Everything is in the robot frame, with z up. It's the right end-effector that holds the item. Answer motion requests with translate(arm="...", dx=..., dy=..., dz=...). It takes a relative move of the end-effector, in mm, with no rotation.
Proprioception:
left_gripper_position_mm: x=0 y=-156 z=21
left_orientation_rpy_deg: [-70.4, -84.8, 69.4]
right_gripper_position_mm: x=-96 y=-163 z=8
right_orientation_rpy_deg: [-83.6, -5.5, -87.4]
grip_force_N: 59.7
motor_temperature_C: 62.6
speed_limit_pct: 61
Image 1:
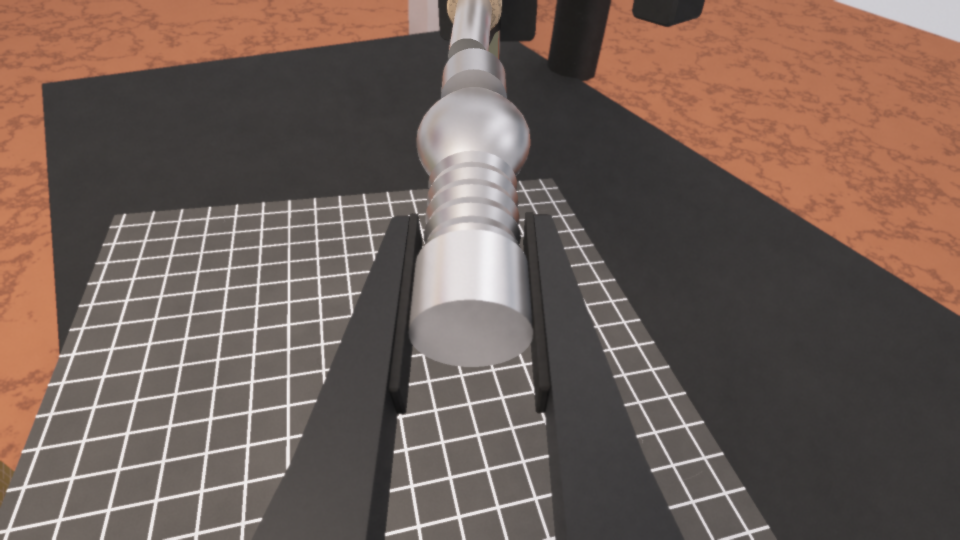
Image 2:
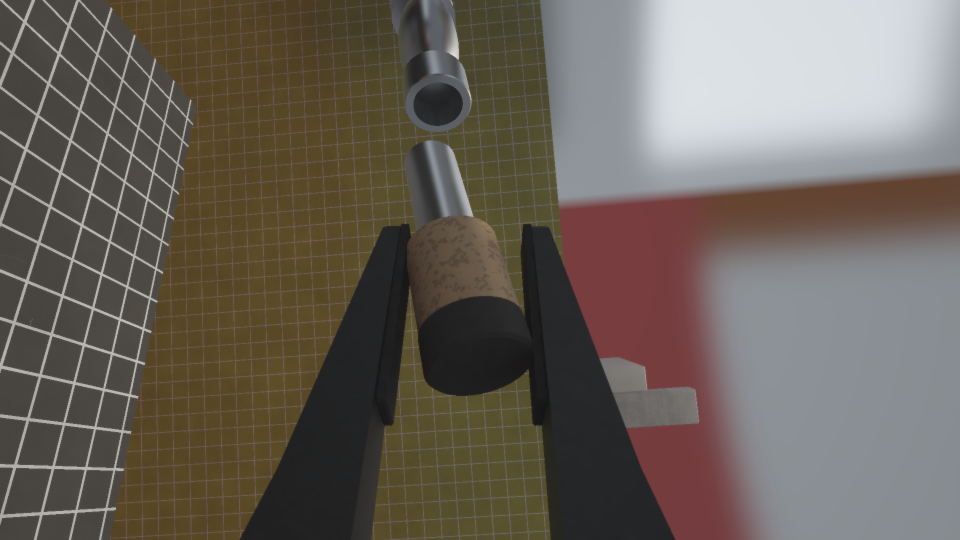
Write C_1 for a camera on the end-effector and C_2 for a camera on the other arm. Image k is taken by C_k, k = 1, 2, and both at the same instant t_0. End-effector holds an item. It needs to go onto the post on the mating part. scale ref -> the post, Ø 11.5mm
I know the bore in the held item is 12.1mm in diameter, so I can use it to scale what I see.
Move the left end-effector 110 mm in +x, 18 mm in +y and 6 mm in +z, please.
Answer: translate(arm="left", dx=110, dy=18, dz=6)
